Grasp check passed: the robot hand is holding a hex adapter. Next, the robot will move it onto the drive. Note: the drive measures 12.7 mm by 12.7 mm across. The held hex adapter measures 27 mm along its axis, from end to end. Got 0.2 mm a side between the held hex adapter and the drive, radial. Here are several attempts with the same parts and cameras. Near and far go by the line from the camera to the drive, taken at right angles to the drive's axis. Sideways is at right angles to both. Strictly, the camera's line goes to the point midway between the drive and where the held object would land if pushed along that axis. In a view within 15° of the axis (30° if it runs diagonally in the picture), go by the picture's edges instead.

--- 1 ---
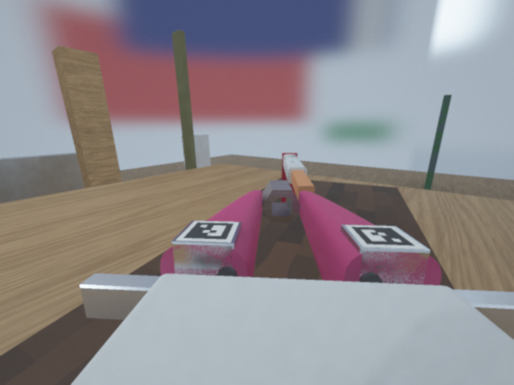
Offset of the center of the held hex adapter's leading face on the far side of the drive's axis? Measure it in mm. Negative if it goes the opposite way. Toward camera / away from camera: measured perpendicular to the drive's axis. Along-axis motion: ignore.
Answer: -7.5
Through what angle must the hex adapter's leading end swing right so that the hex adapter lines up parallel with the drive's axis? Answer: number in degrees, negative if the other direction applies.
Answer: 4
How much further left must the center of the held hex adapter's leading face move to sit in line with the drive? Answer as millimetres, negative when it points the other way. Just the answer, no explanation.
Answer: -21.4
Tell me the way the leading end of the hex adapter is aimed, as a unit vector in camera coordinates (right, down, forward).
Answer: [0.00, -0.28, 0.96]

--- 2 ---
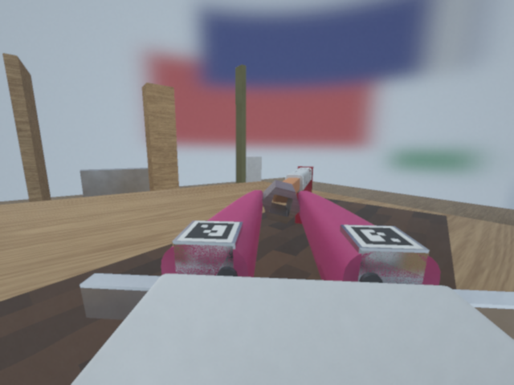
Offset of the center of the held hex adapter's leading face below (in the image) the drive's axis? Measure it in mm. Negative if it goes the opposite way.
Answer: 0.1
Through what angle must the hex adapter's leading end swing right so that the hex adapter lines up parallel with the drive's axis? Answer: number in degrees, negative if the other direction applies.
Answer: 14
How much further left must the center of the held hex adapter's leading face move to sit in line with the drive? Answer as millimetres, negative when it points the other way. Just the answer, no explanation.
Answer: 0.1
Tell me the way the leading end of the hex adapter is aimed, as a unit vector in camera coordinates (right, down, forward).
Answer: [0.07, -0.23, 0.97]

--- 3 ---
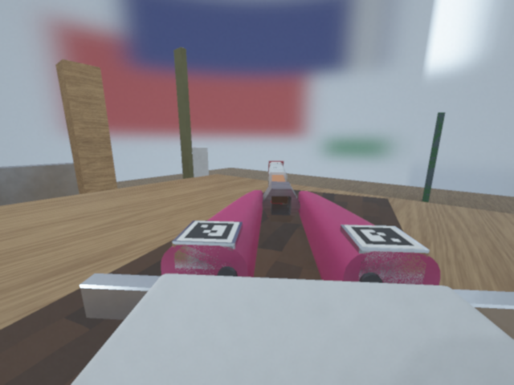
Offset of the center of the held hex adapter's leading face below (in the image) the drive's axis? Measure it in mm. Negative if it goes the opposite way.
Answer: 0.0
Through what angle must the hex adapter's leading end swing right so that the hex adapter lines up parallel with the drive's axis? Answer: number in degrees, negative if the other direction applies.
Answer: 0
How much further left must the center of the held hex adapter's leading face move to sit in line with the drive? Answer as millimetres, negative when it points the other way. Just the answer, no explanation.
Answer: 0.0
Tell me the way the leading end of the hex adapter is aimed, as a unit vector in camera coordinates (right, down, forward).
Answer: [0.07, -0.23, 0.97]

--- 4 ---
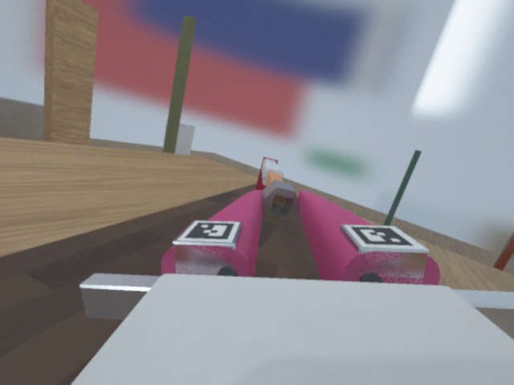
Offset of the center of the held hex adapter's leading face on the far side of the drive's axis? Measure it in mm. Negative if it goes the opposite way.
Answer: 0.0
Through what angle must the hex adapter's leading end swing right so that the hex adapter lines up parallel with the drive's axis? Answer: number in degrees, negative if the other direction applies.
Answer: 0
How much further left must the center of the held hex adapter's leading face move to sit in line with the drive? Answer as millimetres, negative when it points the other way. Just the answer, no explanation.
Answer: 0.0
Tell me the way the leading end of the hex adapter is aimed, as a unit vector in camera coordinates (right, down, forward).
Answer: [0.01, -0.24, 0.97]

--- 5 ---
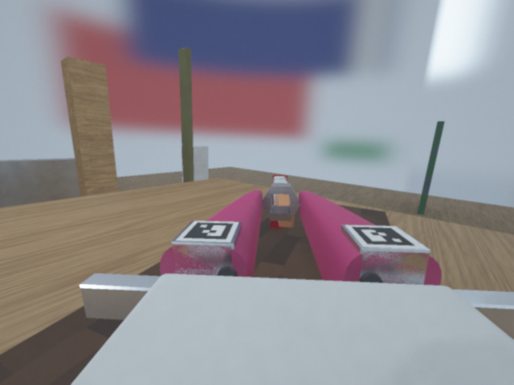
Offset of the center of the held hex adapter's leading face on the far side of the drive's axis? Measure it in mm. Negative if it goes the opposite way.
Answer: -23.3
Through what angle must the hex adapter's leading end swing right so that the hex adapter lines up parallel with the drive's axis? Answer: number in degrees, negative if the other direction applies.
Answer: -2
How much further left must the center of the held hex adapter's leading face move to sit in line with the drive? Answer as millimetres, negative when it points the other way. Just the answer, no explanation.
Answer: -1.2
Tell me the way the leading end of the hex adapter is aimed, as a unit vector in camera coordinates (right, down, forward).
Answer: [0.12, -0.14, 0.98]

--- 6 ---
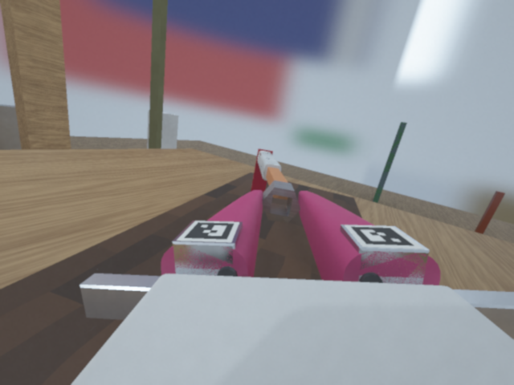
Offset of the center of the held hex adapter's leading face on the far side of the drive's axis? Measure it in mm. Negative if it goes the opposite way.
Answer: -2.0
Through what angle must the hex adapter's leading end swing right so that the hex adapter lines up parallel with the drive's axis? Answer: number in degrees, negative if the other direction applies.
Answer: -4
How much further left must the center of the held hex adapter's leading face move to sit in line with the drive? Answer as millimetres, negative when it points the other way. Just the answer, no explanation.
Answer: -3.0
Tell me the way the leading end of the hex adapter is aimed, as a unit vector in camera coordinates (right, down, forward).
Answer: [0.07, -0.23, 0.97]

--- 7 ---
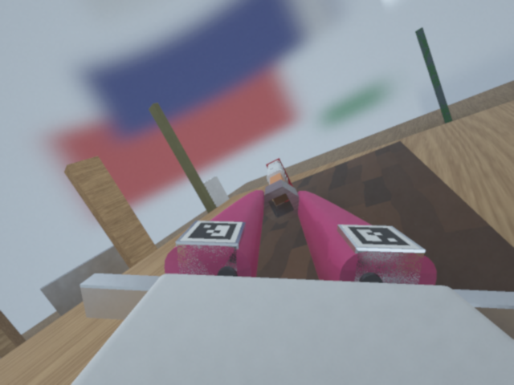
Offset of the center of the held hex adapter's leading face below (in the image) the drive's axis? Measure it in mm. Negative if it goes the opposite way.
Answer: 0.1
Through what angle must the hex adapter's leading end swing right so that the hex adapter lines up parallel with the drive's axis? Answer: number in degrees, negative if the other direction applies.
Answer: 0
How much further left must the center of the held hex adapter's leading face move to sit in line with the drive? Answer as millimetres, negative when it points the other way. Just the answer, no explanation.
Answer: -0.1
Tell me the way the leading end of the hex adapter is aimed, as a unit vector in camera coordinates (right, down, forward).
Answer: [0.07, -0.23, 0.97]

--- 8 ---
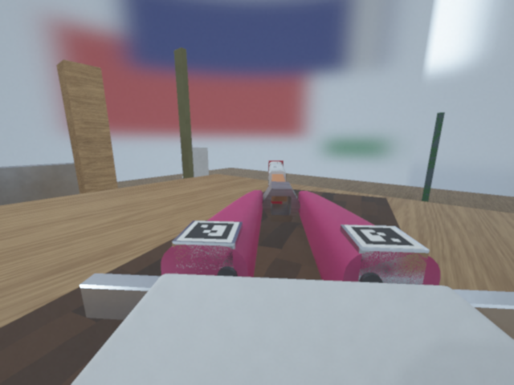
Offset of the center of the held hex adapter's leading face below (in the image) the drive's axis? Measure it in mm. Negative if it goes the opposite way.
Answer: 0.1
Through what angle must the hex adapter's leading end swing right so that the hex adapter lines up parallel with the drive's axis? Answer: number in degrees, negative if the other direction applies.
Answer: 0
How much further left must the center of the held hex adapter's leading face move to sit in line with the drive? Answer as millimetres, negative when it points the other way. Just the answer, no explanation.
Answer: 0.1
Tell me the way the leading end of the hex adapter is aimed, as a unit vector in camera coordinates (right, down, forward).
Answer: [0.07, -0.22, 0.97]
